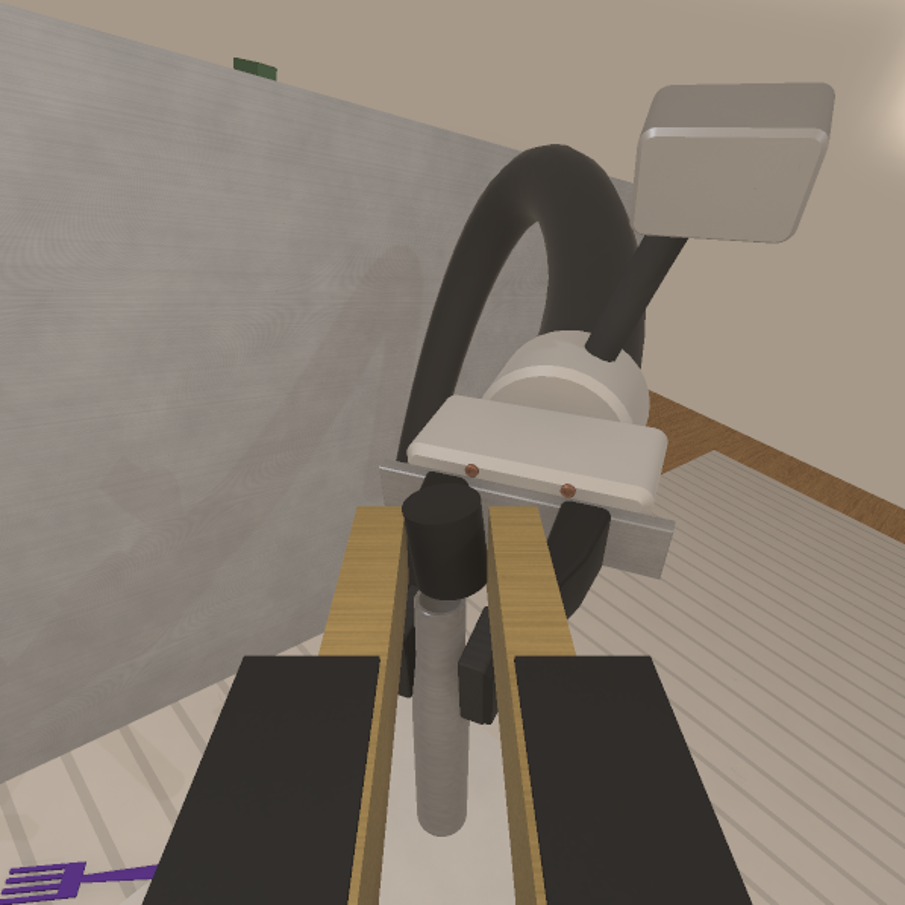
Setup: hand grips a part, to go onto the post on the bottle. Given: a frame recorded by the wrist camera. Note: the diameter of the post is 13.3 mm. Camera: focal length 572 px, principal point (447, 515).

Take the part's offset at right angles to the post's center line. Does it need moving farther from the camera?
Yes.
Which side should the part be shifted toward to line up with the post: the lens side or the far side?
the far side
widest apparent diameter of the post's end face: 52 px
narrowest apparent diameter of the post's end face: 34 px
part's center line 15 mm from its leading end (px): (444, 524)
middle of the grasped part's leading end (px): (453, 577)
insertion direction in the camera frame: [0.00, 0.85, 0.52]
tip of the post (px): (440, 598)
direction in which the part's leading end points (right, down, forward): [0.13, 0.85, 0.52]
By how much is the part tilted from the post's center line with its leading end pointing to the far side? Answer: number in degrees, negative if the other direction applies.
0
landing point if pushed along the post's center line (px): (452, 608)
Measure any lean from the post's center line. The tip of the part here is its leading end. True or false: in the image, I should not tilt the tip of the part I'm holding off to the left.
False
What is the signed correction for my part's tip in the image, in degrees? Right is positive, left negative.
-8°
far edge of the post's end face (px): (440, 582)
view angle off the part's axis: 53°
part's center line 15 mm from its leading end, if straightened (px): (453, 524)
